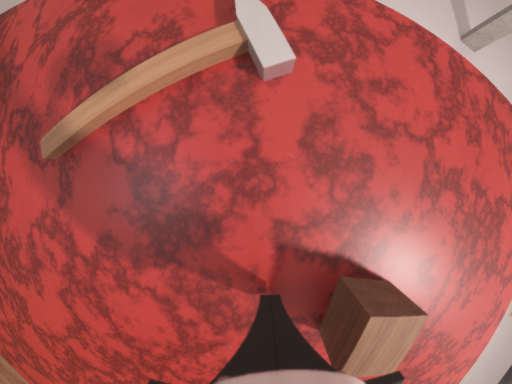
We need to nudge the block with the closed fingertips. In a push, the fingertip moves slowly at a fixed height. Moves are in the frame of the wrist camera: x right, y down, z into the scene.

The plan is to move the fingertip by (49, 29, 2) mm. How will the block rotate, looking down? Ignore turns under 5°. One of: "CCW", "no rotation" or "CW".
CCW
